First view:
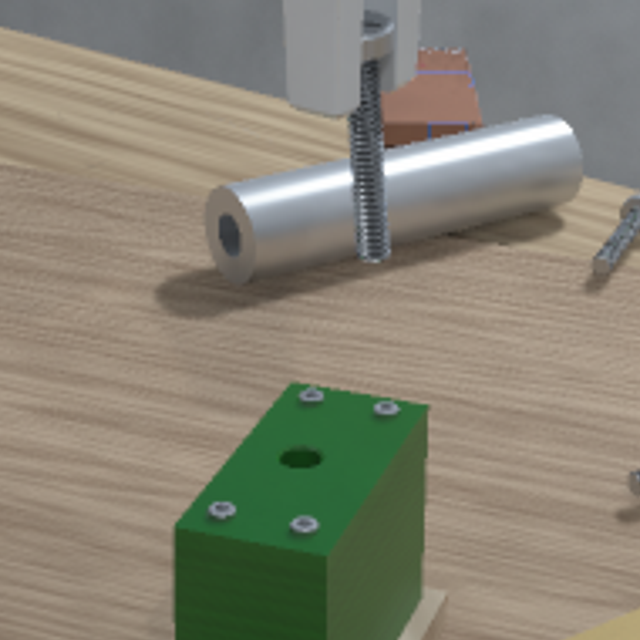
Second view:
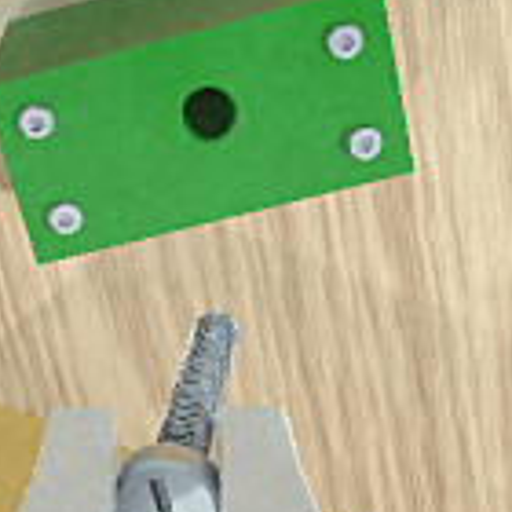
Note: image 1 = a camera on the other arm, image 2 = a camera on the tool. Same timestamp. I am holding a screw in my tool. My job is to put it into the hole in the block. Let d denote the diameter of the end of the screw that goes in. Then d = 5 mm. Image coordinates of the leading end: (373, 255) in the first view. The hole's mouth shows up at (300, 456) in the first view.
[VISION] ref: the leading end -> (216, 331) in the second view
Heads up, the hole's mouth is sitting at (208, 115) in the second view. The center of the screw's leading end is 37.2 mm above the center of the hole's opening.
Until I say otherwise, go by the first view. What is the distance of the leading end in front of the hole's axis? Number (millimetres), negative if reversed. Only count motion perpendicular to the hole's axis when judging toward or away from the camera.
6.9
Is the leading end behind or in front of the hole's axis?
in front
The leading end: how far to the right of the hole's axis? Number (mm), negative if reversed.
10.4
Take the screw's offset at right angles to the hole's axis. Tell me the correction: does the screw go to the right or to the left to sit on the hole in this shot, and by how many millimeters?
To the left, 10.4 millimeters
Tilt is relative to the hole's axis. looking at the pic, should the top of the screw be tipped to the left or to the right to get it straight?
right
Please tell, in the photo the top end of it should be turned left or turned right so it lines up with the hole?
right
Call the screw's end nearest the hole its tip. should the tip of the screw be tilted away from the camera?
no
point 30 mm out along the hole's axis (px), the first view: (302, 279)
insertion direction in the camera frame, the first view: [-0.03, 0.92, 0.39]
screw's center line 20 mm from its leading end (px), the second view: (191, 418)
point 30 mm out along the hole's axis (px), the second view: (216, 194)
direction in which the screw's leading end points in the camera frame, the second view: [0.15, -0.50, 0.85]
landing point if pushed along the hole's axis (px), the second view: (206, 212)
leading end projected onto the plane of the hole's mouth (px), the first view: (368, 479)
